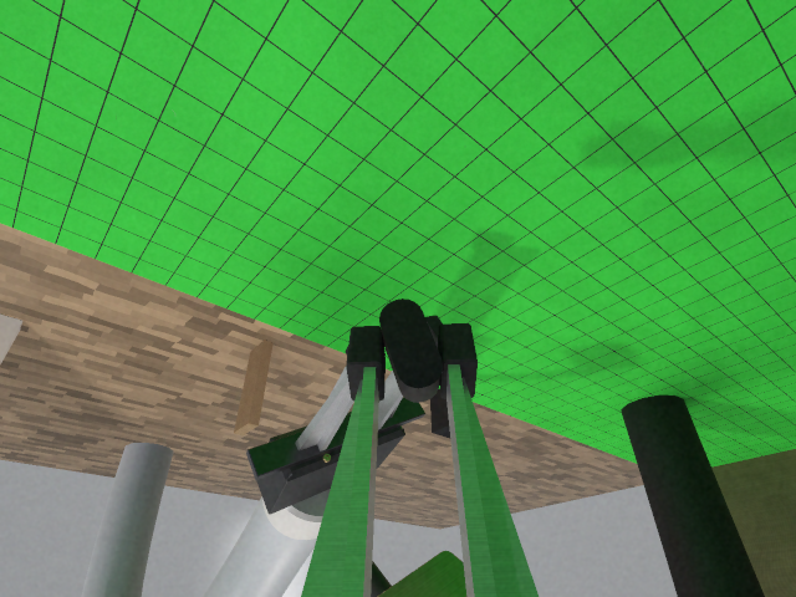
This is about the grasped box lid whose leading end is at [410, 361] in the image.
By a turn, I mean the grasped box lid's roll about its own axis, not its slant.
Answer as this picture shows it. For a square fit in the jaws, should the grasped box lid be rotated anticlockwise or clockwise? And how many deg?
clockwise, 18°

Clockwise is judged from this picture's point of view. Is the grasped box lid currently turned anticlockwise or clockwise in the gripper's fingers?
anticlockwise

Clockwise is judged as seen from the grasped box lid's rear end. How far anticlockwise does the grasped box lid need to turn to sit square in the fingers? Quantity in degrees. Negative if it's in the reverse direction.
-18

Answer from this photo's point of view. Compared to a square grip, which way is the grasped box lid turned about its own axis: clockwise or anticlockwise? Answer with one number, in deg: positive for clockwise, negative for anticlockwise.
-18
